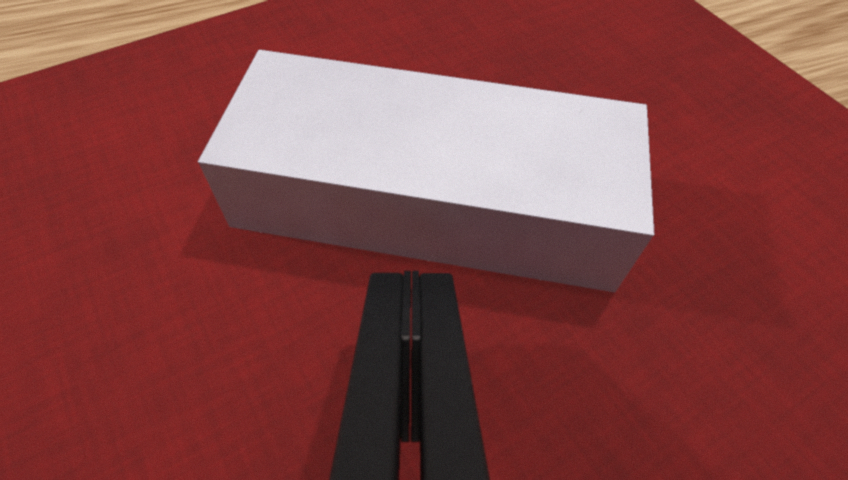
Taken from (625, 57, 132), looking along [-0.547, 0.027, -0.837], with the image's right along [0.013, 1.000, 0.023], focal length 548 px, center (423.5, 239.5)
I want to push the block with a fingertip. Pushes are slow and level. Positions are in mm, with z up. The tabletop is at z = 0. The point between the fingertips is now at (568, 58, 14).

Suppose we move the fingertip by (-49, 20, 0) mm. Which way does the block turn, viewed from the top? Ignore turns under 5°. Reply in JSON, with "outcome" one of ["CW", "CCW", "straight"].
{"outcome": "CCW"}

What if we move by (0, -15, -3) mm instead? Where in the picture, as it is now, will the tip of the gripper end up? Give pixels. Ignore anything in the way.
(346, 319)

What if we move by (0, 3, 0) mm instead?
(422, 313)

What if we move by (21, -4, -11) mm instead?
(394, 416)

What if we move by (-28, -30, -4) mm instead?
(300, 224)

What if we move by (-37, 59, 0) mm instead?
(622, 191)
